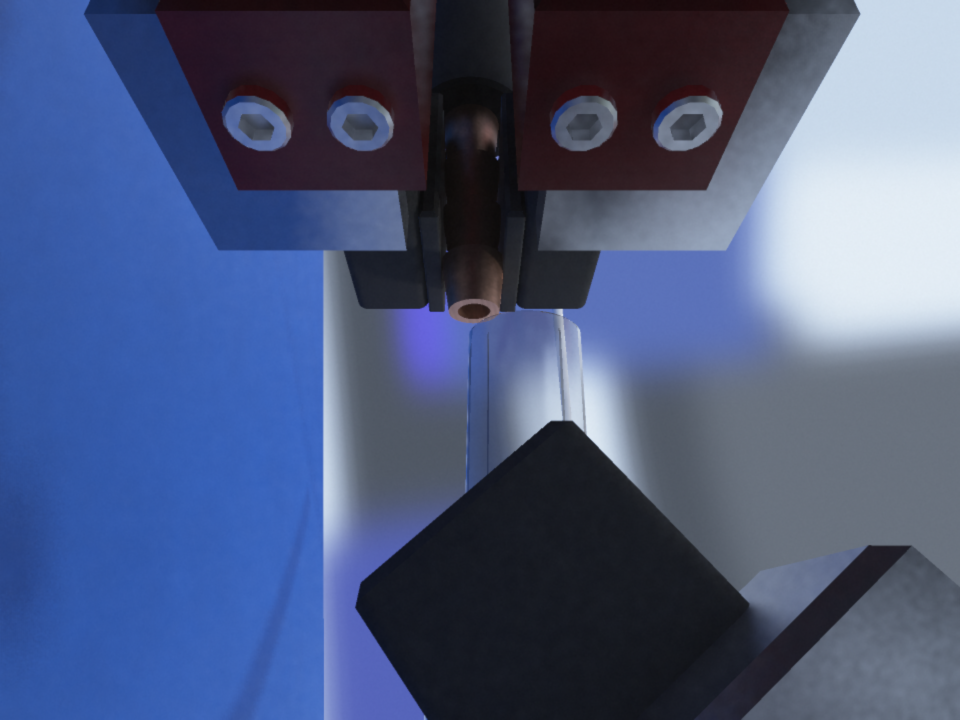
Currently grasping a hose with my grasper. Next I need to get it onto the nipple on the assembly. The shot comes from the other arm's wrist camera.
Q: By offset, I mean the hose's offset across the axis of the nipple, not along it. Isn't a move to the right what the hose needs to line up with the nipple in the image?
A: No

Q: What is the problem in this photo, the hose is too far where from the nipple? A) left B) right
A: B

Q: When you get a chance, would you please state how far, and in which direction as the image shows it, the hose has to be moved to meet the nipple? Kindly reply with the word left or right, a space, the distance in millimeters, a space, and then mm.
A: left 5.7 mm

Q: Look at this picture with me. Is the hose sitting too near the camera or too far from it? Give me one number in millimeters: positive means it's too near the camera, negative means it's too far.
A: +2.3 mm

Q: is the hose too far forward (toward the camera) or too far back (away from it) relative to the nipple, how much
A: too far forward, 2.3 mm

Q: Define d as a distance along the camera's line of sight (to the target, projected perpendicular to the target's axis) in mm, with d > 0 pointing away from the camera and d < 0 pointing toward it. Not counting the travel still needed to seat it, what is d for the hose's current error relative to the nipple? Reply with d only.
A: -2.3

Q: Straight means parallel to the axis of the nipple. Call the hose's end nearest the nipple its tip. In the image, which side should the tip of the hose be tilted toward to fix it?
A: Left
